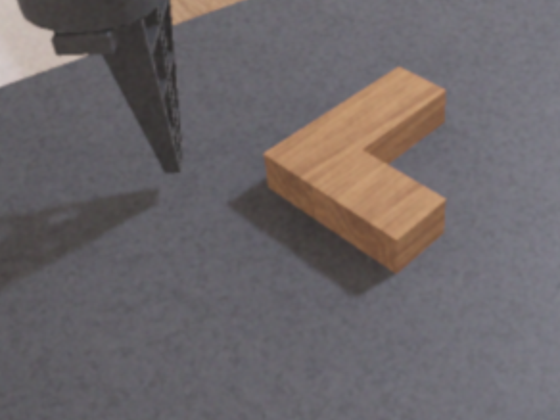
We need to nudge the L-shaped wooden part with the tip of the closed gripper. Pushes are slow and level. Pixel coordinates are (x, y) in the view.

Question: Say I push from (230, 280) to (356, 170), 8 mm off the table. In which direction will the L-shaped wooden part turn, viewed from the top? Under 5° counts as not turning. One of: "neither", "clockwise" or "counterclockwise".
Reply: neither
